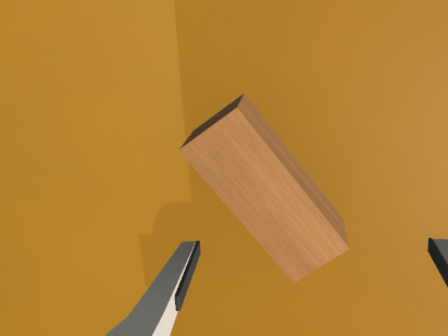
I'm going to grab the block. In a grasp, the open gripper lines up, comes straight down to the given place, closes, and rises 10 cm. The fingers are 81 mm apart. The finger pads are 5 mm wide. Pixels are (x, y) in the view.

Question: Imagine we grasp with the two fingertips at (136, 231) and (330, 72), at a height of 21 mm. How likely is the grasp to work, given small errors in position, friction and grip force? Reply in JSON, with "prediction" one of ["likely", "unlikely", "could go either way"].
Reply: {"prediction": "unlikely"}
